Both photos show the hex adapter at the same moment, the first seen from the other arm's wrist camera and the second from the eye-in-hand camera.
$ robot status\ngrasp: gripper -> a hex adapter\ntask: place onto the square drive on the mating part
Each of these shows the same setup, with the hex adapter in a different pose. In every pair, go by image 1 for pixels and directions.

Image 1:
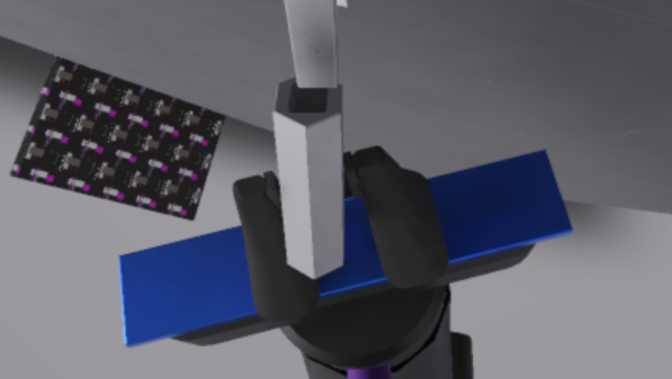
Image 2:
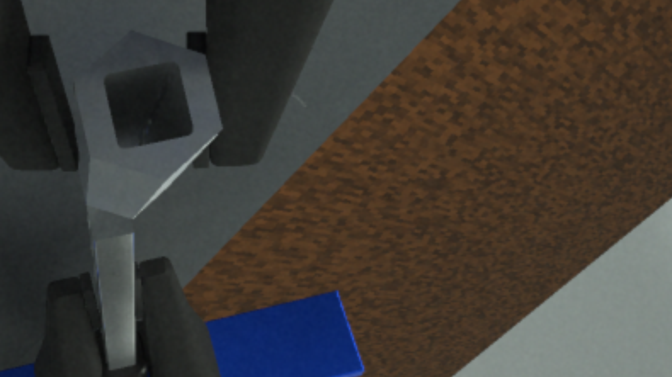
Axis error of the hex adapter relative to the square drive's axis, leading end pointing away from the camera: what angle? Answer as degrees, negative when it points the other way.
22

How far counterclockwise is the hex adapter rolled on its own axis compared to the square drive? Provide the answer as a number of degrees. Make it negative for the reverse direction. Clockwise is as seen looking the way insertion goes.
1

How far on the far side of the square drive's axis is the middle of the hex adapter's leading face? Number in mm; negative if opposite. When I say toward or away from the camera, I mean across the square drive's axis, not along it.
0.4

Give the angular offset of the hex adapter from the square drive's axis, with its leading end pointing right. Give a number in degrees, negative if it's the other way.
2
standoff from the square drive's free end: 14.1 mm

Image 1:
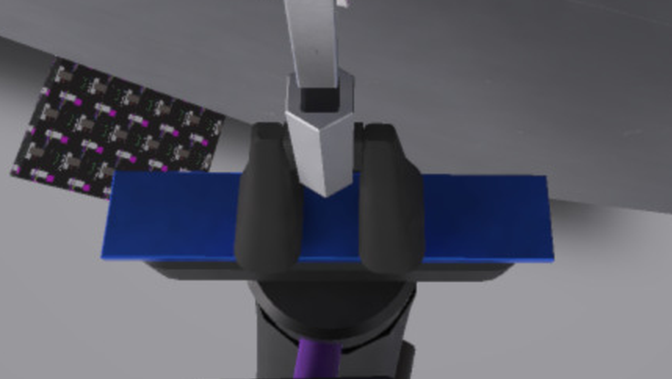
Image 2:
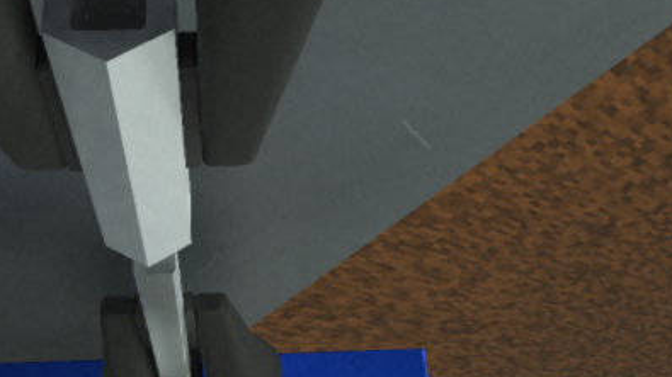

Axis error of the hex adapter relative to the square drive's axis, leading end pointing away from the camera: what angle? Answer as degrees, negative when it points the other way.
0

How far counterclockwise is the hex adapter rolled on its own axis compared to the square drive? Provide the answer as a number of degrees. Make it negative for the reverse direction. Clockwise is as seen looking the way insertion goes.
0

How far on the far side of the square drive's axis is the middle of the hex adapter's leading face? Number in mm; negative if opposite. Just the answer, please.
0.0

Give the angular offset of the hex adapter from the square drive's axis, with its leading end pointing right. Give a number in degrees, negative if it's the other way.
0
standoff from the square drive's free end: 11.7 mm

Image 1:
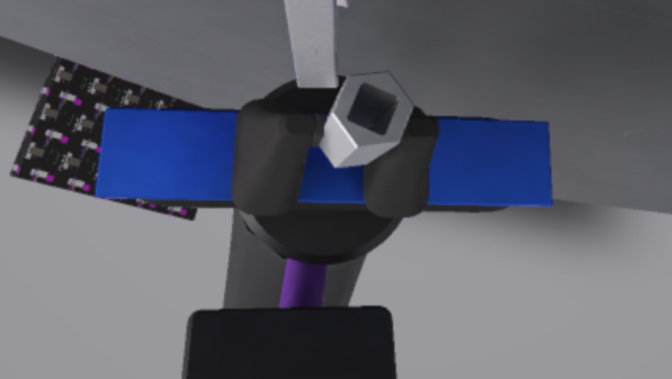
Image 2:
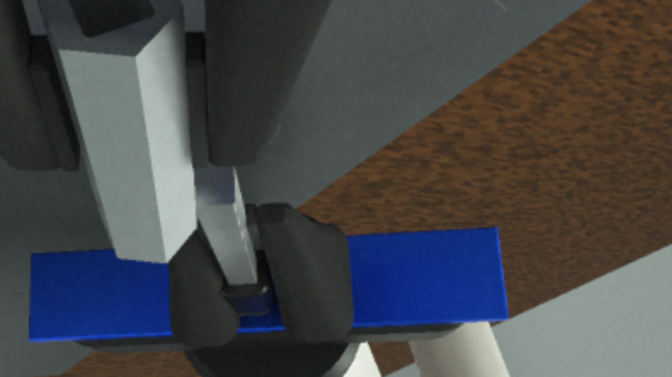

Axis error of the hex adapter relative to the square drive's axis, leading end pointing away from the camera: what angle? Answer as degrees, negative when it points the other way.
-11

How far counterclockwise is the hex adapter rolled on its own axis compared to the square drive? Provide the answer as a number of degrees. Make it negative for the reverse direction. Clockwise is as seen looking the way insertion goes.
22

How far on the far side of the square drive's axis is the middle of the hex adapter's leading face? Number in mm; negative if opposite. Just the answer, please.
-6.0

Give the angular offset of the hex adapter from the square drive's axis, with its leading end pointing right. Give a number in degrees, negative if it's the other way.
5
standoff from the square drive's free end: 2.2 mm

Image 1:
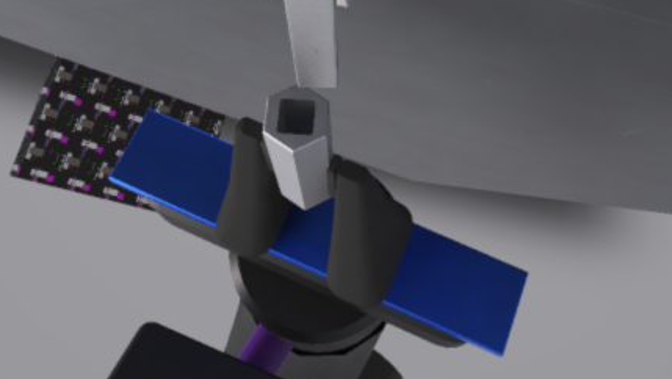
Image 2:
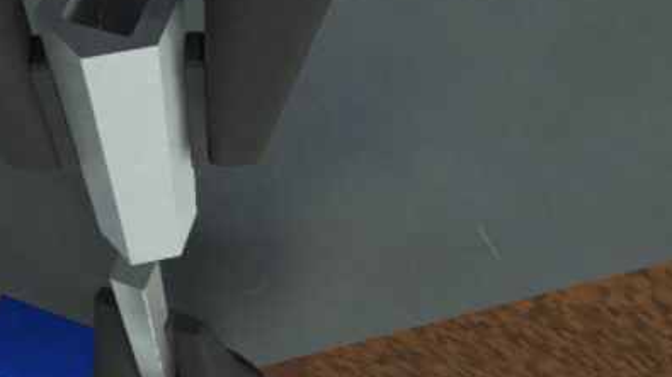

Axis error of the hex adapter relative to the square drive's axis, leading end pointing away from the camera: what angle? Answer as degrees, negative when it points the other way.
0

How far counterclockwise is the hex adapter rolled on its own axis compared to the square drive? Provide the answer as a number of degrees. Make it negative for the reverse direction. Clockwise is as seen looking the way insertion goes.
3

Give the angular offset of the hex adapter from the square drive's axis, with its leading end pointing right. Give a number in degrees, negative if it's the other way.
0
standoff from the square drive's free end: 23.0 mm

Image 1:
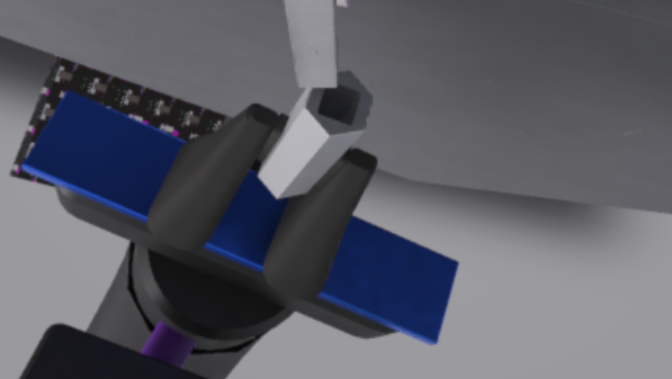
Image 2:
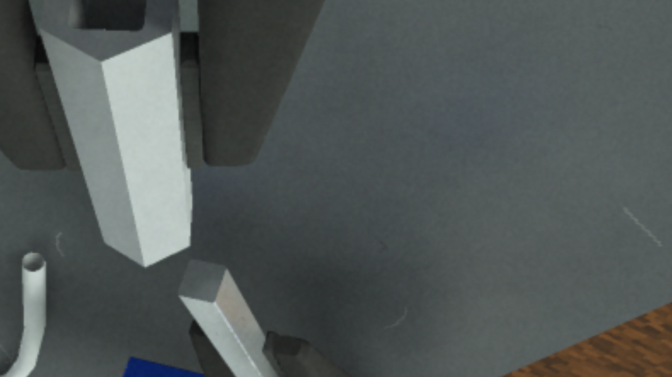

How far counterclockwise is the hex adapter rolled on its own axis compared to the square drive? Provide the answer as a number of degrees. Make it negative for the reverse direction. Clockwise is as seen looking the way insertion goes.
15

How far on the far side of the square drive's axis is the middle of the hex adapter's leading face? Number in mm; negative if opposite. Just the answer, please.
0.1

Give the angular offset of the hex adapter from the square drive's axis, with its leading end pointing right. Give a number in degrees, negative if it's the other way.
15
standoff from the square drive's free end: 17.3 mm

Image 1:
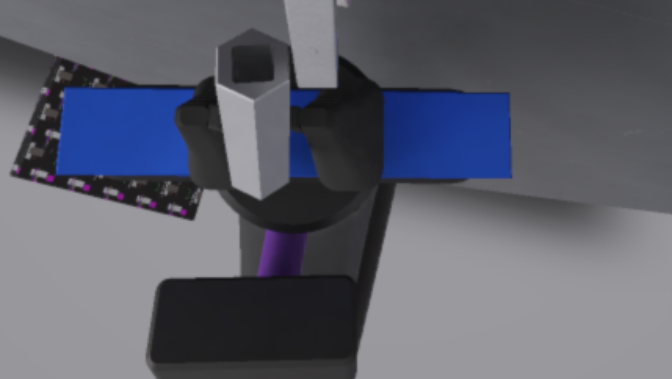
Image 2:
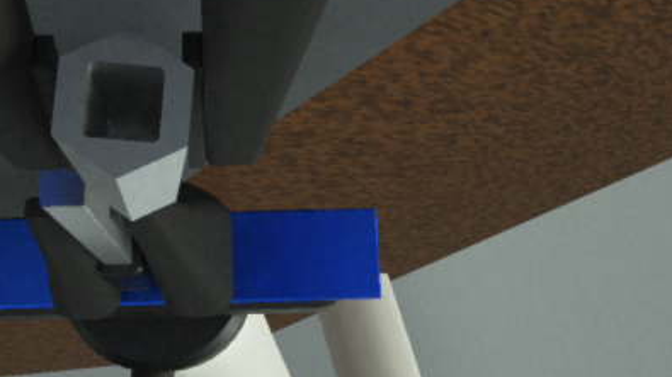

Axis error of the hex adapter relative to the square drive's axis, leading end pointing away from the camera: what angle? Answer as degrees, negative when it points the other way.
4

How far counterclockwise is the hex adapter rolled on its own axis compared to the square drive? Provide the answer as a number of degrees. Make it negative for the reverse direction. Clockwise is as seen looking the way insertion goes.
-6

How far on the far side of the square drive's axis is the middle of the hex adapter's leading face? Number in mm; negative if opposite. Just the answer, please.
3.5

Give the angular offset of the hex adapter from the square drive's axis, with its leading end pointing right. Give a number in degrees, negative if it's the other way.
5
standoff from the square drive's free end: 0.8 mm
